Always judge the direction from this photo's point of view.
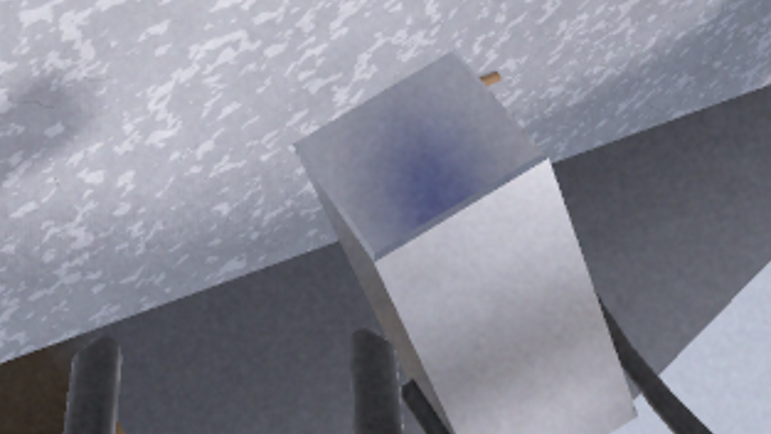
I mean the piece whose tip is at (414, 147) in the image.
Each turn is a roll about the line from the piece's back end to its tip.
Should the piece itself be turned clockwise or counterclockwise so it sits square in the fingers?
counterclockwise
